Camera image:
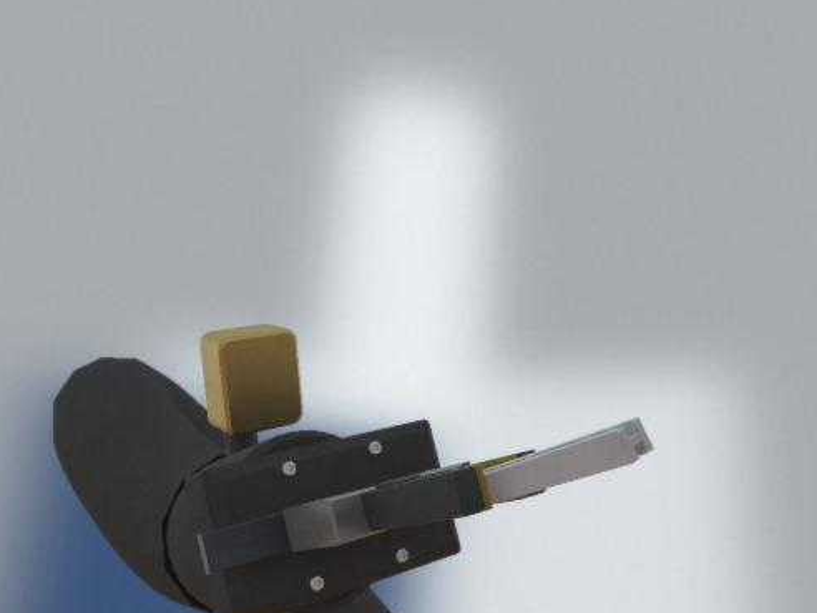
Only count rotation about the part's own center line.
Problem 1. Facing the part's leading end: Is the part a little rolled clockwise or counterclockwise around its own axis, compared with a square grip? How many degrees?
12.6 degrees counterclockwise
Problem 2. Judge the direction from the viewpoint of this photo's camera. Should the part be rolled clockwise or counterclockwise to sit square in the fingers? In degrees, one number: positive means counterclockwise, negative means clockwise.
-12.6
